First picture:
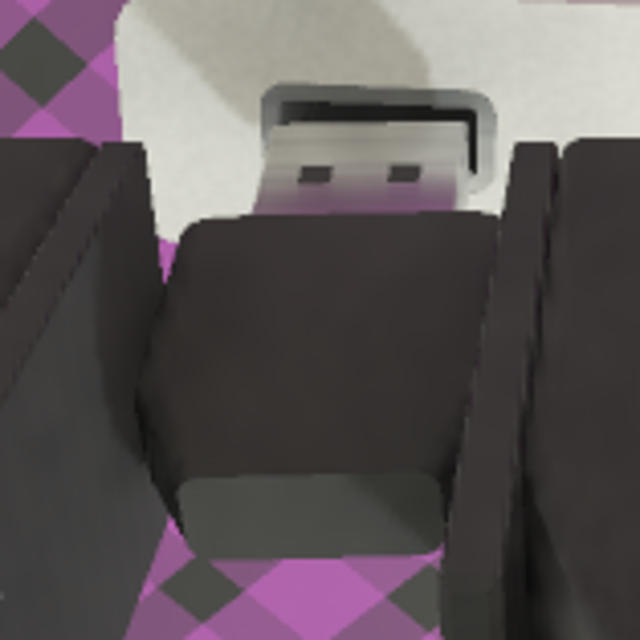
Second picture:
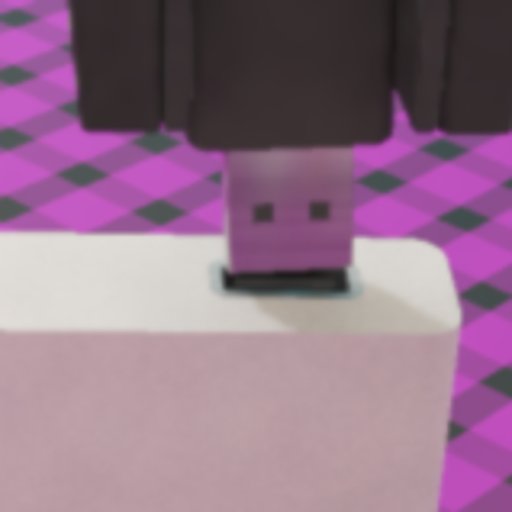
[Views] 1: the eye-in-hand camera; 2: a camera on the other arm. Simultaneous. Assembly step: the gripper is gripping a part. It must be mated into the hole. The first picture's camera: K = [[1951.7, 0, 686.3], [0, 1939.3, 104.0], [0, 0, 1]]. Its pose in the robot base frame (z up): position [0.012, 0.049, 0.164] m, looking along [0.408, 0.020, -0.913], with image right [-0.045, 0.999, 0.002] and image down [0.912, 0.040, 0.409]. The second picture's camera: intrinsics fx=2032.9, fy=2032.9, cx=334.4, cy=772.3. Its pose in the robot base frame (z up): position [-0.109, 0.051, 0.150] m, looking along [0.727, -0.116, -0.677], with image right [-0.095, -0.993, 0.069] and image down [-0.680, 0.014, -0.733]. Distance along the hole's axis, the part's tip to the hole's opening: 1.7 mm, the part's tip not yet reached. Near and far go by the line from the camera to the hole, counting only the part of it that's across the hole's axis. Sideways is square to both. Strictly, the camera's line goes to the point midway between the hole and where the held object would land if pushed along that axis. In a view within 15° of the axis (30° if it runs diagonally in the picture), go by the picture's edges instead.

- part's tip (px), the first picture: [372, 150]
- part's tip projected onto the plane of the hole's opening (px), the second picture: [287, 279]
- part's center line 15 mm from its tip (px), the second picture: [287, 103]
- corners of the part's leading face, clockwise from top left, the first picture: [271, 122], [466, 118], [470, 177], [279, 181]

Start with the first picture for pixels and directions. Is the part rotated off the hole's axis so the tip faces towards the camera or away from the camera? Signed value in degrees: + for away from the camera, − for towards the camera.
-8

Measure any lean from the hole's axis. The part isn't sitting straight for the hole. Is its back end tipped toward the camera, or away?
Away

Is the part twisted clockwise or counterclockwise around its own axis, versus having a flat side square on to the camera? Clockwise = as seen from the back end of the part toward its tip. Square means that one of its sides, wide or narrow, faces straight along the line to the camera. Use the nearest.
counterclockwise
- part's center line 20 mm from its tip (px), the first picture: [338, 360]
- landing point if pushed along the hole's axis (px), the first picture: [376, 138]
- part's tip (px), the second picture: [288, 263]
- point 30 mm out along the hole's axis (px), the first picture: [292, 396]

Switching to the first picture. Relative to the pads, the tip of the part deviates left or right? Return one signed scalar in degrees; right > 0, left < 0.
-2

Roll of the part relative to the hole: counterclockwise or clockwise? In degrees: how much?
3 deg counterclockwise

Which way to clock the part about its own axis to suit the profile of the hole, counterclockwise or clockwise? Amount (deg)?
3 deg clockwise
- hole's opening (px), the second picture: [285, 279]
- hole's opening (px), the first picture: [379, 139]

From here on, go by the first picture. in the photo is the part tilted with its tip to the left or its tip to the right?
left

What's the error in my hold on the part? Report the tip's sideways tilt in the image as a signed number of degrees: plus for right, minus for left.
-5°
